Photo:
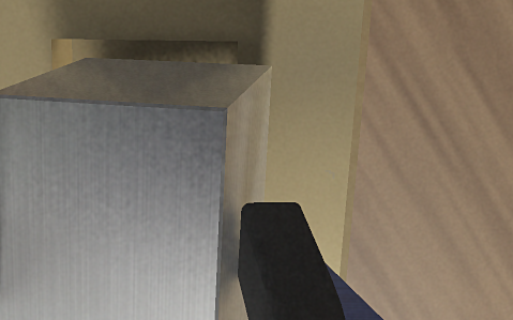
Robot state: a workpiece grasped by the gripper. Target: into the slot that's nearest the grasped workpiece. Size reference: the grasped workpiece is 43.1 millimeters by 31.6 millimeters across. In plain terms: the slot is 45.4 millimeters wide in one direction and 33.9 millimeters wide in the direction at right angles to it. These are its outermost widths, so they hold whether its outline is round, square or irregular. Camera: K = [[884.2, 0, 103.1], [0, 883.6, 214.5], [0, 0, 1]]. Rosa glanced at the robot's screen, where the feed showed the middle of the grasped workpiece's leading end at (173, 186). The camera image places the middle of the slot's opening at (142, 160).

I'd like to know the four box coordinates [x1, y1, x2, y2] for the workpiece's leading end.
[89, 59, 269, 309]

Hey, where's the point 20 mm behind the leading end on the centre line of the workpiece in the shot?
(142, 219)

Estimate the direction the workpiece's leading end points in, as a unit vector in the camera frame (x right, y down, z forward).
[0.31, -0.28, 0.91]

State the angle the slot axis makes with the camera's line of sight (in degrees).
18

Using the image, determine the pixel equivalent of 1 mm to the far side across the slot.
5.0

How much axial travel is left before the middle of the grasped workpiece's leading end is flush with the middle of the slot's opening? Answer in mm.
14 mm

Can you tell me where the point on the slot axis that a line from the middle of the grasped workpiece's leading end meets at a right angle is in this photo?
(133, 184)

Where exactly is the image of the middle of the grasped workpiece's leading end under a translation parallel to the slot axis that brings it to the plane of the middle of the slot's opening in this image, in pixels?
(179, 161)

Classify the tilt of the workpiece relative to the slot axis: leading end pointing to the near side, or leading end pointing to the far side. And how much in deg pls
1° to the far side

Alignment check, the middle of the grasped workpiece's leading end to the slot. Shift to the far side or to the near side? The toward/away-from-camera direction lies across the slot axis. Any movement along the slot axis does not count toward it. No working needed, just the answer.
Far side

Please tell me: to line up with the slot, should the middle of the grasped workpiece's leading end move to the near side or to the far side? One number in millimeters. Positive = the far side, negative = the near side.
2

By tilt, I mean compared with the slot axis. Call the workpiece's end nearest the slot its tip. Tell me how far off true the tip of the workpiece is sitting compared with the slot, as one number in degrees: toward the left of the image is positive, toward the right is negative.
-10°
